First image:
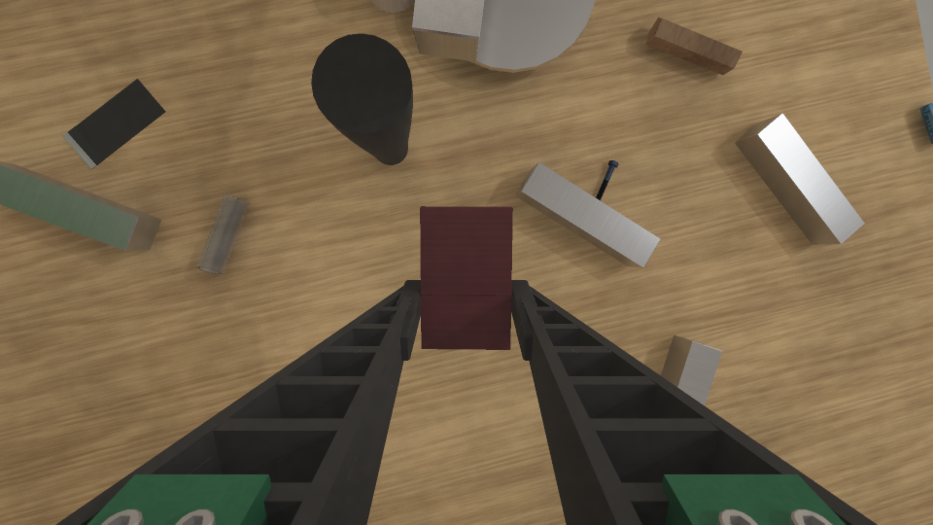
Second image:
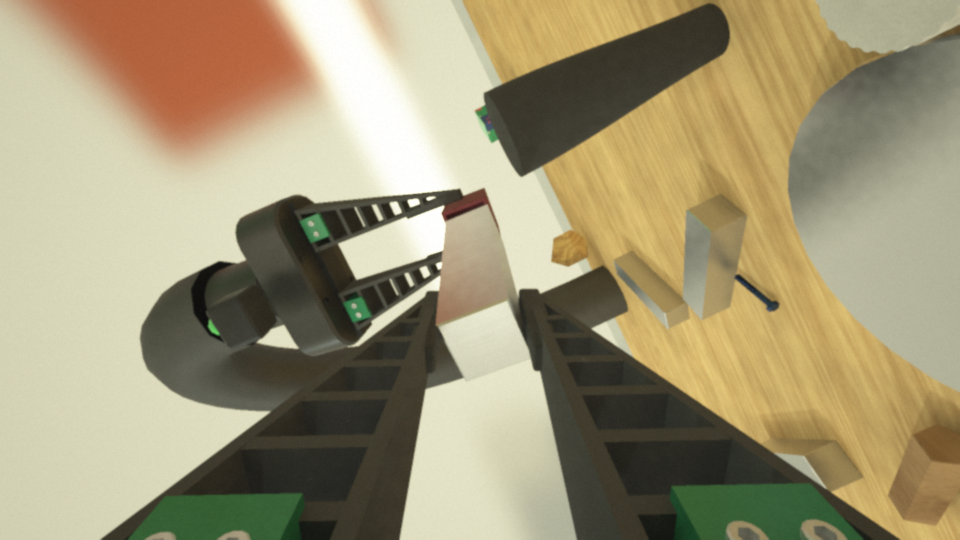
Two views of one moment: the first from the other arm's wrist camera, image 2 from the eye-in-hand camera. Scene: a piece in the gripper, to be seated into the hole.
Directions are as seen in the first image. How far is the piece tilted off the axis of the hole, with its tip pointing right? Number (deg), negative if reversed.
-7
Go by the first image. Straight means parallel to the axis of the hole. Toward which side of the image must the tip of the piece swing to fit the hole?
Right
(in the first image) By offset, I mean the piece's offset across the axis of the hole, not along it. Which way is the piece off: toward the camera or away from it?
Away from the camera, 6.0 mm.
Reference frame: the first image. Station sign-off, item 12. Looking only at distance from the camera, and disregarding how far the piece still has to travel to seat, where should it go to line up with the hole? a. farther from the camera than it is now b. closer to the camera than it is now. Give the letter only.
b
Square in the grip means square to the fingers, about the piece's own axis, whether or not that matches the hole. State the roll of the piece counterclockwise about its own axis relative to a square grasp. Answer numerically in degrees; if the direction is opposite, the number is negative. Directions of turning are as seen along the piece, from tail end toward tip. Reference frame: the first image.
21
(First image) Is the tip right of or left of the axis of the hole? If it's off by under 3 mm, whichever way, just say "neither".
Left
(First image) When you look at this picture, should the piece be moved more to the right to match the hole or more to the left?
right
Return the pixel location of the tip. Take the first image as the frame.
(446, 47)
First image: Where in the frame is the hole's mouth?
(467, 207)
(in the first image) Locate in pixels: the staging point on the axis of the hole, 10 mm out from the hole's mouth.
(467, 178)
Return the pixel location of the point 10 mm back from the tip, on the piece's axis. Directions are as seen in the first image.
(450, 17)
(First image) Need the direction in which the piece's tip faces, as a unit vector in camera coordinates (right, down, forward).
[-0.13, 0.98, 0.12]
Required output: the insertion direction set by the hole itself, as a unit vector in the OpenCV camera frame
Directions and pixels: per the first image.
[0.00, 0.99, 0.12]
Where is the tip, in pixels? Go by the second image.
(474, 232)
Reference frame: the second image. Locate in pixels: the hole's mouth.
(471, 227)
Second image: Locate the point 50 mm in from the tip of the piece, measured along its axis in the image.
(479, 275)
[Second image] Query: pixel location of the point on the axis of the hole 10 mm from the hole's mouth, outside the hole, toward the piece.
(471, 230)
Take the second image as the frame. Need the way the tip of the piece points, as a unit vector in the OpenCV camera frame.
[-0.04, -0.41, 0.91]
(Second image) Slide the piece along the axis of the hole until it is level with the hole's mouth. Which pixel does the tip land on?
(475, 212)
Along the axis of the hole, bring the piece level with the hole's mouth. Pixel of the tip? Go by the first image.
(446, 207)
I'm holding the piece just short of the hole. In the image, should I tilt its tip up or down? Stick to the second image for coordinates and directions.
Down
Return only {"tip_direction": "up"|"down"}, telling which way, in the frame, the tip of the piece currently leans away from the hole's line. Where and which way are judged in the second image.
{"tip_direction": "up"}
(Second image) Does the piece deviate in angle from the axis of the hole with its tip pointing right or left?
Left
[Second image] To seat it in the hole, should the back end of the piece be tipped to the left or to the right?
left
